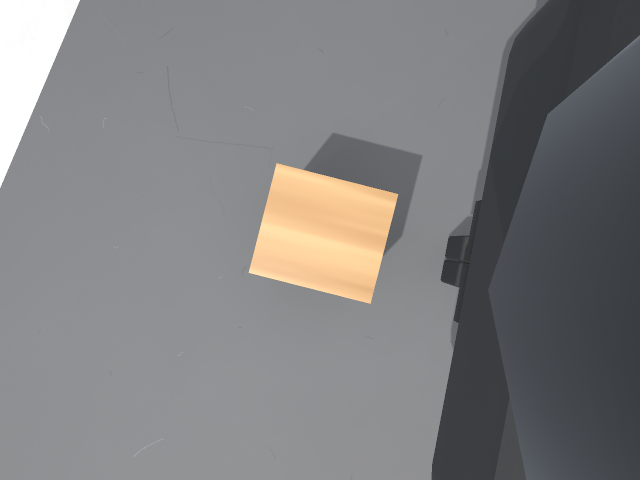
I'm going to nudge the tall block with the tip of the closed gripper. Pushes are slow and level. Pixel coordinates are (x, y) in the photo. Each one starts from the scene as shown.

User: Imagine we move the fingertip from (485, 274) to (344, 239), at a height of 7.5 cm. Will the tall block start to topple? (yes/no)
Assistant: yes

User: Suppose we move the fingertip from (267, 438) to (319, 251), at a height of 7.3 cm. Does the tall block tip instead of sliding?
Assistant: Yes.
